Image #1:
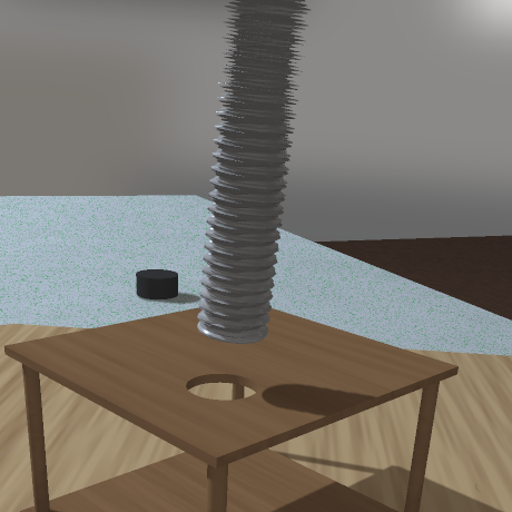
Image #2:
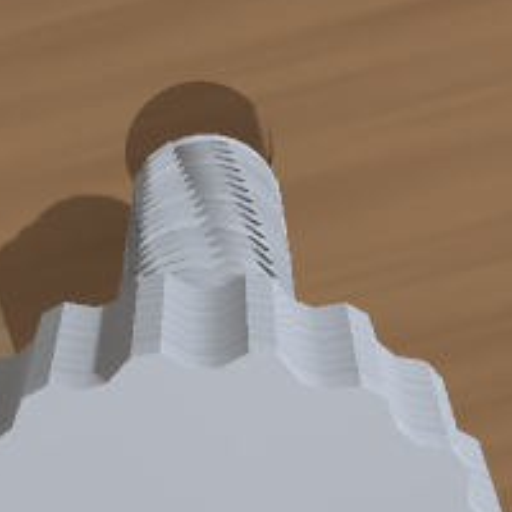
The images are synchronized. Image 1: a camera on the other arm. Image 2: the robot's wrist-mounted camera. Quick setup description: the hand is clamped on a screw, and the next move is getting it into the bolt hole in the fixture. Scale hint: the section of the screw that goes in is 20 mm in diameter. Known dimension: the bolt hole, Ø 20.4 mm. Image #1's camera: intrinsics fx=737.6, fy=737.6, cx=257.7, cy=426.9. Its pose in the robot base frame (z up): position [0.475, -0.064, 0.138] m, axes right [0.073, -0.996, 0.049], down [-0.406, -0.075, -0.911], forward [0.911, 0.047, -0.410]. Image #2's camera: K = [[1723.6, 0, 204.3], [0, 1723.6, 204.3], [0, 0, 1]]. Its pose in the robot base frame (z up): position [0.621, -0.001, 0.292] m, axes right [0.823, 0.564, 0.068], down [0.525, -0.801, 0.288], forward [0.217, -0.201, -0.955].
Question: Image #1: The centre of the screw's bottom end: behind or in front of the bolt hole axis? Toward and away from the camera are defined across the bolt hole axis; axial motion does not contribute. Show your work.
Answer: Image #1: leading end at x=232, y=331, bolt hole at x=222, y=386
Image #2: leading end at x=206, y=203, bolt hole at x=198, y=153
Let g be the gap along the axis, d the offset away from image #1's camera, and s the offset to the right in image #1
s ≈ 2.2 mm
In image #1 it looks 15.1 mm out along the axis: 0.93 g + 0.36 d = 15.1
In image #2 it looks -0.6 mm across the axis (right is positive): 0.74 d - 0.67 s = -0.6
Solving: g = 15.8 mm, d = 1.2 mm
=> Behind
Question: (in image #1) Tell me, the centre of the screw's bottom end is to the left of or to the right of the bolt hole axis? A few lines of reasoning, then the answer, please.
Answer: Leading end at x=232, y=331, bolt hole at x=222, y=386
Gap along the axis ≈ 15.7 mm
Pushed straight in, it lands at x=230, y=385
Its miss has a component of 7.9 px to the right
Scale that way ≈ 3.54 px/mm
Offset = 7.9 / 3.54 = 2.2 mm
=> Right
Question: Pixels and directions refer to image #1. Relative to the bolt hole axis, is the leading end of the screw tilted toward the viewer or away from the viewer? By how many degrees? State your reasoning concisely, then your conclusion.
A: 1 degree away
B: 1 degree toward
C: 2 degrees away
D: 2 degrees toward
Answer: If it were straight, the screw would be seen about 73° from end-on
It's seen about 71° from end-on
Its tail end leans 73 - 71 = 2° toward the viewer, so its leading end points away from the viewer
=> C
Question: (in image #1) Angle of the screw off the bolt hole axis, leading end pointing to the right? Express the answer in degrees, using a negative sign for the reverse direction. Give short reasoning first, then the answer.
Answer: Leading end at x=232, y=331
50 mm back along its center line: x=253, y=138
If it were straight, that would be at x=239, y=136
The difference has a component of 14.2 px to the right
At about 4.07 px/mm, that's 14.2 / 4.07 = 3.5 mm
Its tail end leans asin(3.5 / 50) = 4° that way, so its leading end points to the left
=> -4
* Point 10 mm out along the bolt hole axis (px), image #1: x=223, y=352
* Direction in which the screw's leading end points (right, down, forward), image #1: [-0.12, 0.89, 0.44]
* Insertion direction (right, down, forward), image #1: [-0.05, 0.91, 0.41]
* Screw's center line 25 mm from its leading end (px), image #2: x=206, y=273
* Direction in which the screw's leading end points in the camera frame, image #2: [0.00, -0.33, 0.94]
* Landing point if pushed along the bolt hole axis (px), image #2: x=198, y=171
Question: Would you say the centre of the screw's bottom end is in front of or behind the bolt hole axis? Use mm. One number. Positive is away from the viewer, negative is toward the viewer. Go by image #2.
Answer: +2.5
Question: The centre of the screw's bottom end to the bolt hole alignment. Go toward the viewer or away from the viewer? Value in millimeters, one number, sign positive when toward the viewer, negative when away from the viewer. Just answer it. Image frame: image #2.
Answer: +2.5
